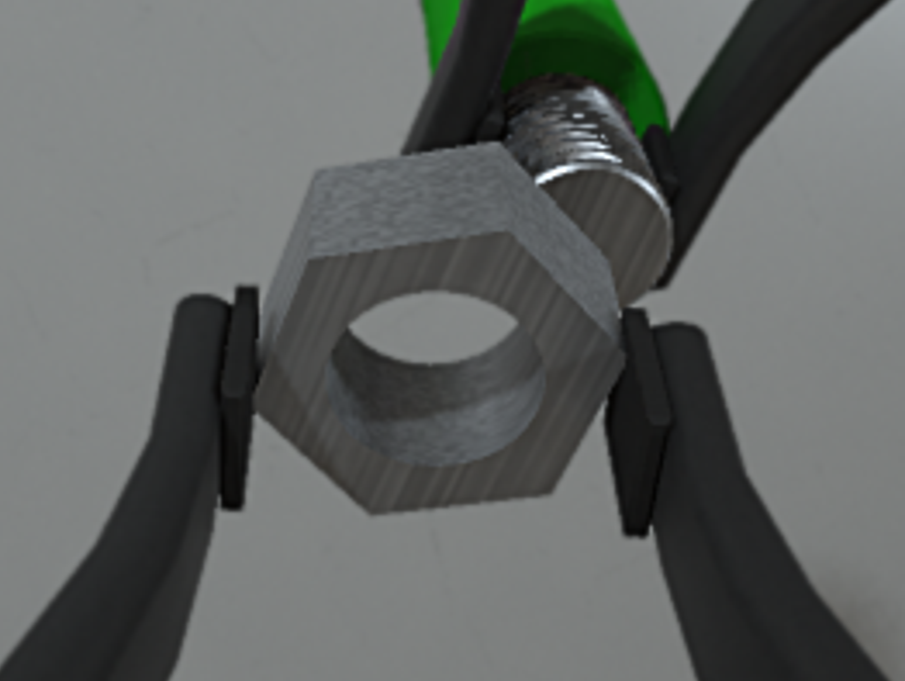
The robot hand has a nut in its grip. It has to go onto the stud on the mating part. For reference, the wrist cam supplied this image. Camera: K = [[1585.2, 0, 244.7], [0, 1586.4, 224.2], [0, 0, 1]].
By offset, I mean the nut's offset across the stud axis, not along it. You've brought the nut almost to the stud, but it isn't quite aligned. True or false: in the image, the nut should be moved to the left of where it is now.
False
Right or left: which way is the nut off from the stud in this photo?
It's off to the left.
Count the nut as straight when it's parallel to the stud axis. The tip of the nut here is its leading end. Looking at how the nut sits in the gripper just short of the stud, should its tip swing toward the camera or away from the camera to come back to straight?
Its tip should swing 8° away from the camera.
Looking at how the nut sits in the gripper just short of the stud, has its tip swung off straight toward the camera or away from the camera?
Its tip has swung 8° toward the camera.
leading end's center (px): (431, 283)
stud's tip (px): (585, 244)
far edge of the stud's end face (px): (597, 316)
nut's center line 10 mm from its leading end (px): (433, 354)
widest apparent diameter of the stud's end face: 167 px
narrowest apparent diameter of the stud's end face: 146 px
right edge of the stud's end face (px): (667, 229)
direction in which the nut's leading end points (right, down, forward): [0.08, -0.53, 0.85]
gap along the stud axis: 8 mm
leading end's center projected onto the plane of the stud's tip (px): (427, 244)
